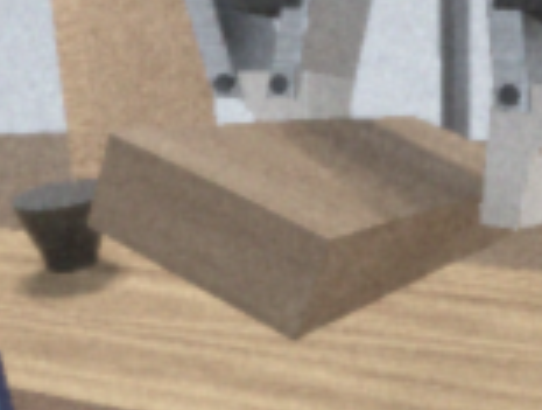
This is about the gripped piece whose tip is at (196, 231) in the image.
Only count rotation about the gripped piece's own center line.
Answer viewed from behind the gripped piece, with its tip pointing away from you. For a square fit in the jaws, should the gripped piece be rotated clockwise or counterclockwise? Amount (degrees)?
Clockwise, 19 deg

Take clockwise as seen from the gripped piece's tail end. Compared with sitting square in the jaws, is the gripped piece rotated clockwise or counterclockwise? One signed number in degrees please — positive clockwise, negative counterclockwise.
-19
